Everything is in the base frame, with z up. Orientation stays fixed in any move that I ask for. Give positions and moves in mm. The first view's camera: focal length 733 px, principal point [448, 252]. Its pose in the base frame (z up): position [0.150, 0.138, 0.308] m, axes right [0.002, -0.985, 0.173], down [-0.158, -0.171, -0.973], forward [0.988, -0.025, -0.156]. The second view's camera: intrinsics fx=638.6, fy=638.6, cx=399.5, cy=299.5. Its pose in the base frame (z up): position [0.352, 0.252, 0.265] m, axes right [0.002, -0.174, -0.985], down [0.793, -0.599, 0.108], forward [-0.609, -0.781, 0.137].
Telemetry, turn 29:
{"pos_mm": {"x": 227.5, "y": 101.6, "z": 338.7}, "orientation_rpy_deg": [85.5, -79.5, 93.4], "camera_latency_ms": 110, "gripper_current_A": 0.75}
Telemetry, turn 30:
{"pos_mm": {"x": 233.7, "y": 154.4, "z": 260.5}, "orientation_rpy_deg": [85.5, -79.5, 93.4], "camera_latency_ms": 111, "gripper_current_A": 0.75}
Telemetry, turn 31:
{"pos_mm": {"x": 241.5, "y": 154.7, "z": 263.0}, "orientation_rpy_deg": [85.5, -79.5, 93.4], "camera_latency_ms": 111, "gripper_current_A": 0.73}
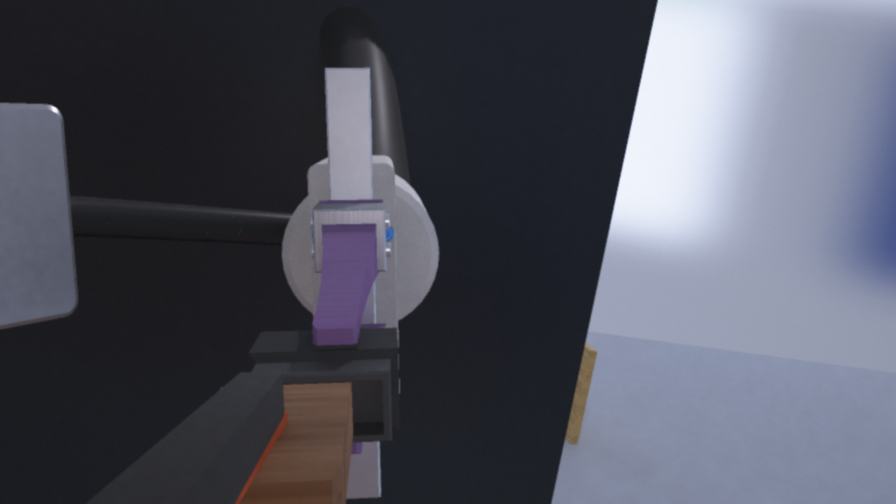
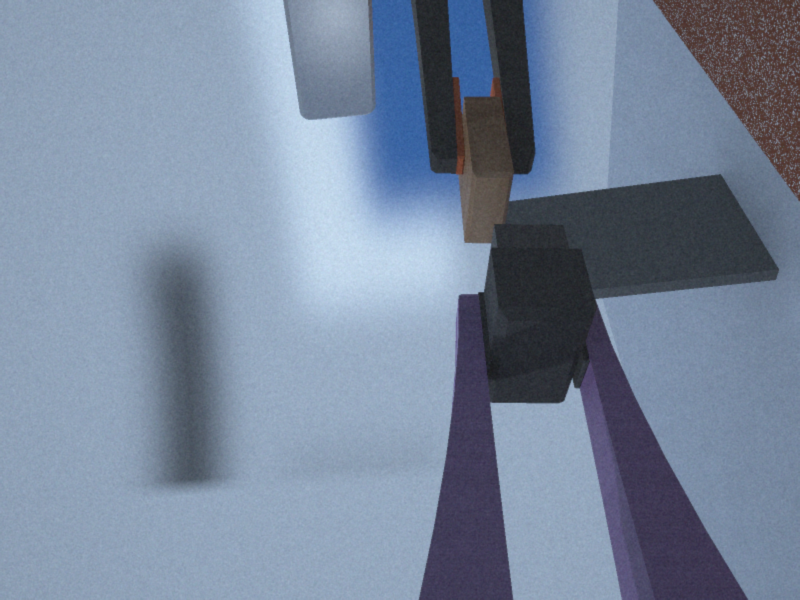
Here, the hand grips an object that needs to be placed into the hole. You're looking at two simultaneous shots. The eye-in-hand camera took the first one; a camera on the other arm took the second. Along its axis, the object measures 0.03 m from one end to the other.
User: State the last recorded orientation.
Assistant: [85.5, -79.5, 93.4]
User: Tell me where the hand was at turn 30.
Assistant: {"x": 233.7, "y": 154.4, "z": 260.5}
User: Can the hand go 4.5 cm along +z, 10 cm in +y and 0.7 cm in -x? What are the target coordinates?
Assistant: {"x": 234.5, "y": 254.7, "z": 308.0}
